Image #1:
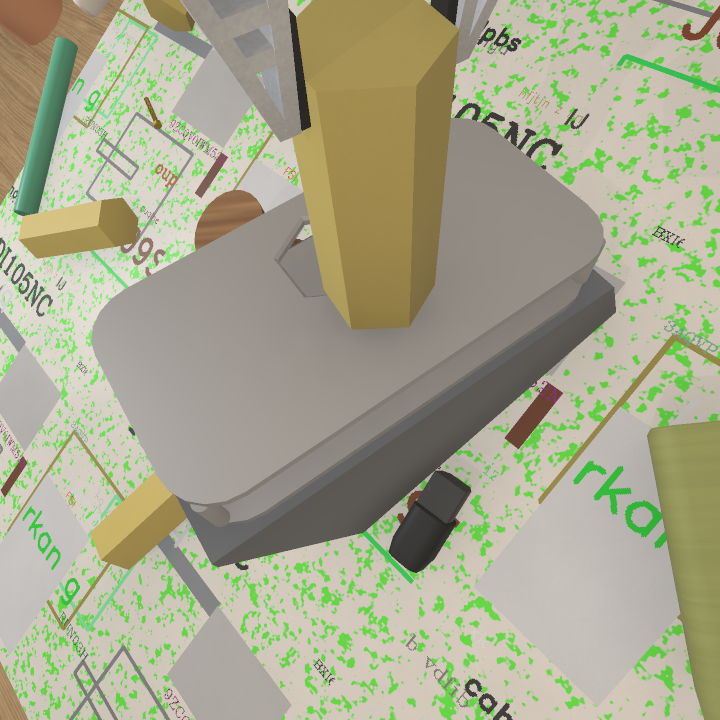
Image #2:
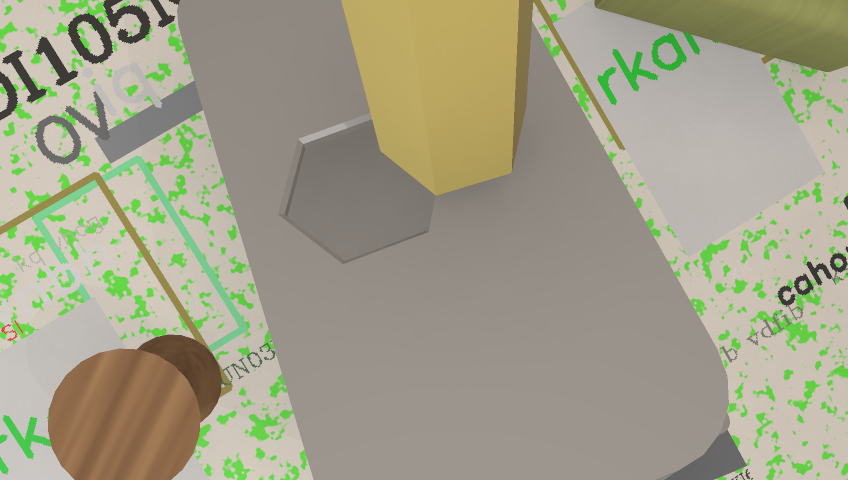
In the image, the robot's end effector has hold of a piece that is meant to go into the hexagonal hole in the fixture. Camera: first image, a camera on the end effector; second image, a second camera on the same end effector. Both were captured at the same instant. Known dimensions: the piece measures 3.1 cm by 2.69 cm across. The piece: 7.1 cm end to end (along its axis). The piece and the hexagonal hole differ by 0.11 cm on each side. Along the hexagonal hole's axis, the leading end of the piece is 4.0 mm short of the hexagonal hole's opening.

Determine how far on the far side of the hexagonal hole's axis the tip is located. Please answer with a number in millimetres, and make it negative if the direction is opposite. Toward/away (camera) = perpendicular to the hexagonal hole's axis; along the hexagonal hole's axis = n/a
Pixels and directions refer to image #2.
+6.0
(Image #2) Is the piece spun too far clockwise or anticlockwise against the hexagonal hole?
clockwise
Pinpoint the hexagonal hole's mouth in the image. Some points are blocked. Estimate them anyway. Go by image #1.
[332, 252]
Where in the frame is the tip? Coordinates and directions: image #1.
[379, 287]
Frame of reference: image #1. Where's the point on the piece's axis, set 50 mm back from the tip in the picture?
[370, 141]
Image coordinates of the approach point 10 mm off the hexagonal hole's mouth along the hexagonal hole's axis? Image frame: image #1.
[328, 229]
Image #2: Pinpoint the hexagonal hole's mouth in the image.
[361, 183]
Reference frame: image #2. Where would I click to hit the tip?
[453, 129]
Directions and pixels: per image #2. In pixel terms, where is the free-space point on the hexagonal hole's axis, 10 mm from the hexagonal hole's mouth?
[352, 158]
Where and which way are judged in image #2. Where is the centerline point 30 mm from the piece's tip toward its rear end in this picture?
[445, 31]
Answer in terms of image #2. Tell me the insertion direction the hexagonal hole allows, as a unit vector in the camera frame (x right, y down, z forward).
[0.08, 0.41, 0.91]
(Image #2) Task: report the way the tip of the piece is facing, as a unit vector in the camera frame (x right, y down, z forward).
[0.08, 0.41, 0.91]
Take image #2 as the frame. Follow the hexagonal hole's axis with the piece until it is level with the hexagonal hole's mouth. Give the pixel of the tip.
[454, 139]
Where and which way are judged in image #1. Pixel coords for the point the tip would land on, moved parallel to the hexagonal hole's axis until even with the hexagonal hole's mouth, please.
[379, 295]
